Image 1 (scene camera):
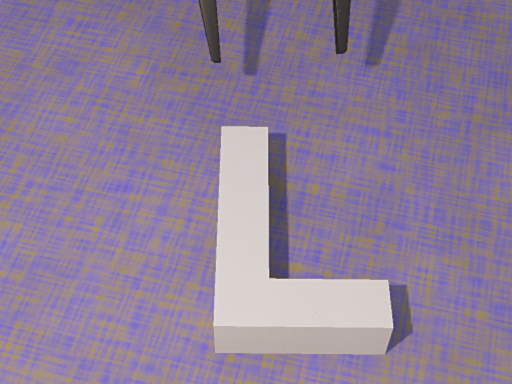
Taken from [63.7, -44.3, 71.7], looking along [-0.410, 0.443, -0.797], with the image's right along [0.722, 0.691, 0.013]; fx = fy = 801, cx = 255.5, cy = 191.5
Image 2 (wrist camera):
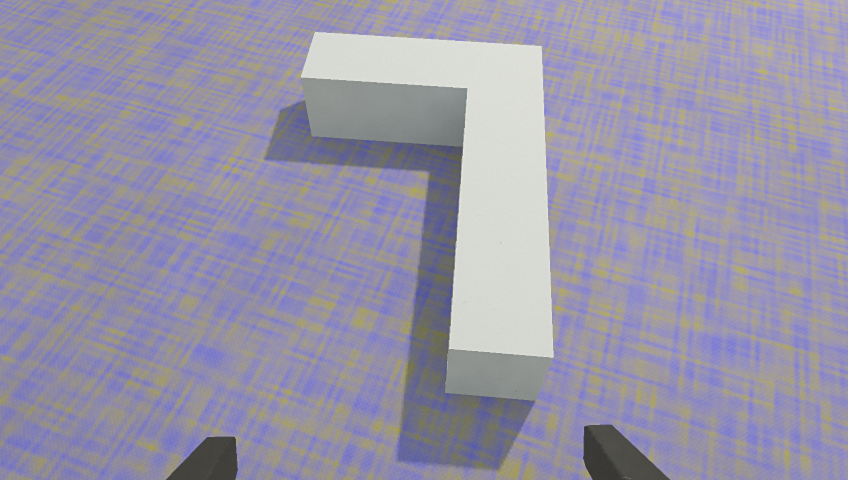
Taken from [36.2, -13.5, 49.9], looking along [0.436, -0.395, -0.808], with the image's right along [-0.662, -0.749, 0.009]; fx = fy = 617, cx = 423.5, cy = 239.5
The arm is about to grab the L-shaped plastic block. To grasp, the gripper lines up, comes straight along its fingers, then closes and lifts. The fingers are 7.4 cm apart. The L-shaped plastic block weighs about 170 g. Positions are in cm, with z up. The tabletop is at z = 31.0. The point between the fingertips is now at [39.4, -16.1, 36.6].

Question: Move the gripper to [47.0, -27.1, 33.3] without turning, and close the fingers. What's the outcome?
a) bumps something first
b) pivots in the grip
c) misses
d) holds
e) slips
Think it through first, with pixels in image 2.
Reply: Open fingertips: [403, 134] and [597, 131]
Their height above the table: 2.3 cm
Way in: clear.
The fingers overlap it by 1.7 cm from their tips.
Width at the pads: 3.0 cm
Once gripped, the pads press on it about 5° from head-on.
Weight: about 170 g
Center of mass: [460, 160]
The pads can hold that.
Answer: d
